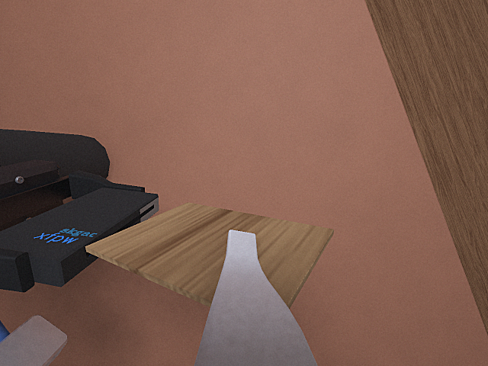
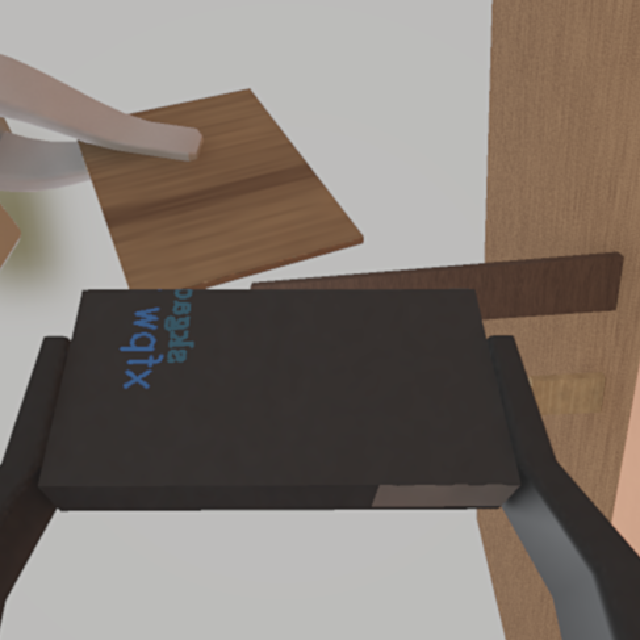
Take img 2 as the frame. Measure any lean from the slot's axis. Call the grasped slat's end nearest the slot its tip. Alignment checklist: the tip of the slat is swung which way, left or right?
right

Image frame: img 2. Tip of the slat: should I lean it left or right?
Left.

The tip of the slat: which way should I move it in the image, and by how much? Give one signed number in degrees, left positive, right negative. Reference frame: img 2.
22°

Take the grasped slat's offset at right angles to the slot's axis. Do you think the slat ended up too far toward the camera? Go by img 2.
No

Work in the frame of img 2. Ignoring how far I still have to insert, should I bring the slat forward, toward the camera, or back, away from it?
I should bring it forward.

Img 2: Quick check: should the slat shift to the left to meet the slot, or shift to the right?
It should shift to the right.

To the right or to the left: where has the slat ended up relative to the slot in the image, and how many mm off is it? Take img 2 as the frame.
To the left, 9.5 mm

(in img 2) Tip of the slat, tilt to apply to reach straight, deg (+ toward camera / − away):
-7°
